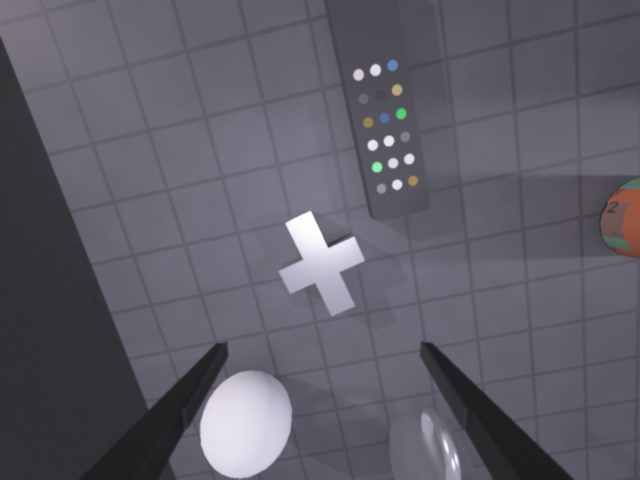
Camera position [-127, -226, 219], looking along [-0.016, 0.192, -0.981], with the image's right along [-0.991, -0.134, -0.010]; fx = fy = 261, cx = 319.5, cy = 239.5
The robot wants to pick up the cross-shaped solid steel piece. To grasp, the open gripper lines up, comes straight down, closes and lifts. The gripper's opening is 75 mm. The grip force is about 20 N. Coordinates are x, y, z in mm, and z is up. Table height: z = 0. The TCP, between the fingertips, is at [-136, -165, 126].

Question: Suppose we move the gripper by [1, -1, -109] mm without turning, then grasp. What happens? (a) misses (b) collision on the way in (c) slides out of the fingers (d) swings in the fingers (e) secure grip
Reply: e
